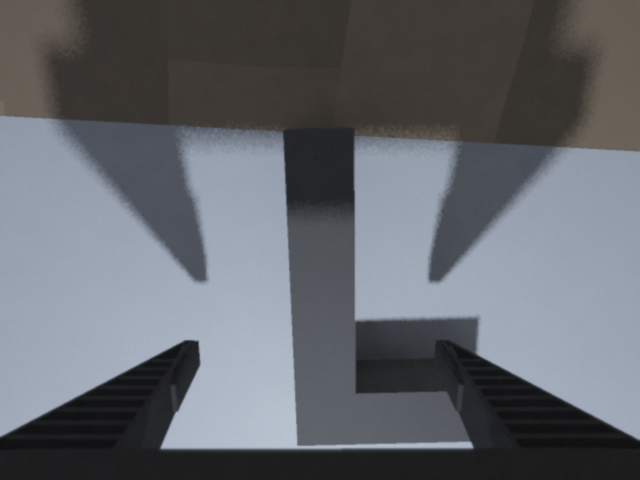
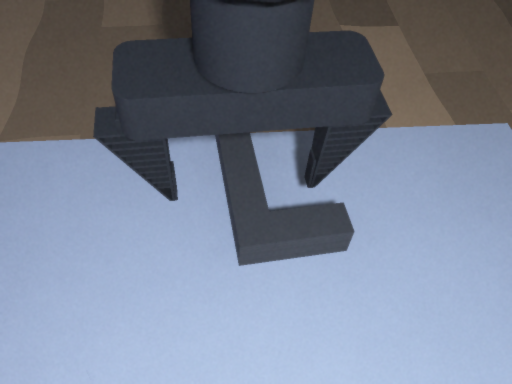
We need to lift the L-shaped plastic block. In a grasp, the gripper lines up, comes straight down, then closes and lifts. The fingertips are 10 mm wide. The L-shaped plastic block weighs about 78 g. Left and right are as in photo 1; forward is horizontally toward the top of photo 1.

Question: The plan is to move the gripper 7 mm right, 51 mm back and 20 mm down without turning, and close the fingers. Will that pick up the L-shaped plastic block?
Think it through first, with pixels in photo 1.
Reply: Open fingertips: [236, 435] and [430, 434]
Their height above the table: 6 mm
Way in: clear.
Between the pads: nothing. They close 4 mm to the side of it.
Answer: No

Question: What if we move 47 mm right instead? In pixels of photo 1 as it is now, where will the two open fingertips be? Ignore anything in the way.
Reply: [333, 351] and [567, 351]

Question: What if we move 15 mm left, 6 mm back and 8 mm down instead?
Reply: [166, 356] and [388, 356]

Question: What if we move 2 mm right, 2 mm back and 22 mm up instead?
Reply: [188, 393] and [458, 393]
